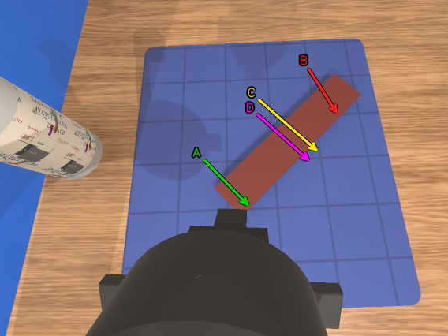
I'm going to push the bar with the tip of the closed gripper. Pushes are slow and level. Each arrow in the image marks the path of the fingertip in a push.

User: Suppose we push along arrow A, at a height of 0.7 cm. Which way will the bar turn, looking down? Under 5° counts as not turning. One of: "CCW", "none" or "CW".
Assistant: CCW
